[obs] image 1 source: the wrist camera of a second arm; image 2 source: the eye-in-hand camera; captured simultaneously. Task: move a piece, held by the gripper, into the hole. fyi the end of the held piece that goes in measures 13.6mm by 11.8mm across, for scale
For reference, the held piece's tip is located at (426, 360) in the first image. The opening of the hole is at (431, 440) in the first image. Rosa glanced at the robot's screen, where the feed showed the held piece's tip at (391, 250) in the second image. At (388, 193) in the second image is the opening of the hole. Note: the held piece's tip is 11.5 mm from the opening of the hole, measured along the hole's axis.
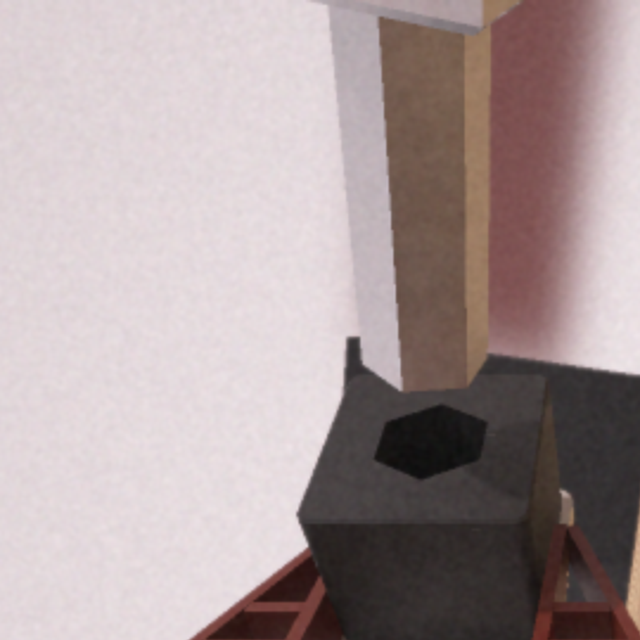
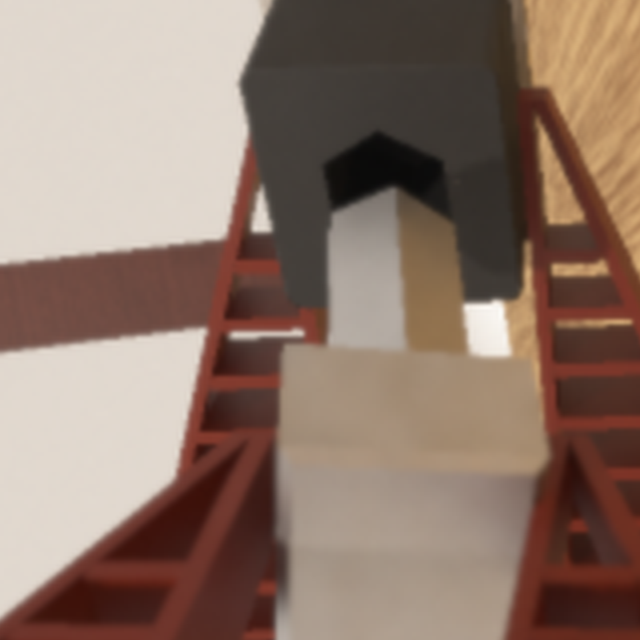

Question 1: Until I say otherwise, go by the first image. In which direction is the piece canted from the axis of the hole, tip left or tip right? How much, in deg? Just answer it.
Left, 9°
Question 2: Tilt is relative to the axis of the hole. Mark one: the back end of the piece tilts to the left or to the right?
right
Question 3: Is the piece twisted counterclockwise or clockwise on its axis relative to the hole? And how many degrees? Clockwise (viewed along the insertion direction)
Clockwise, 11°
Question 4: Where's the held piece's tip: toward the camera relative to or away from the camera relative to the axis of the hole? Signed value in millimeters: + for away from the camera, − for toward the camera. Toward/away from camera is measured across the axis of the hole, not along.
-1
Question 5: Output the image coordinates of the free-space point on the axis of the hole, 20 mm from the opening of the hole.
(396, 289)
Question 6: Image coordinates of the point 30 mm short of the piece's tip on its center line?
(413, 66)
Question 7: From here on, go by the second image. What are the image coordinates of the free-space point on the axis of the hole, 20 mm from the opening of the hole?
(365, 294)
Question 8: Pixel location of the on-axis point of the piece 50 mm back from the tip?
(408, 547)
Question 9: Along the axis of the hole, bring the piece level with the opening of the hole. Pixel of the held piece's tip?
(402, 195)
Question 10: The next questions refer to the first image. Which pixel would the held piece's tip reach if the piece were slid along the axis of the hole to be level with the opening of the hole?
(444, 441)
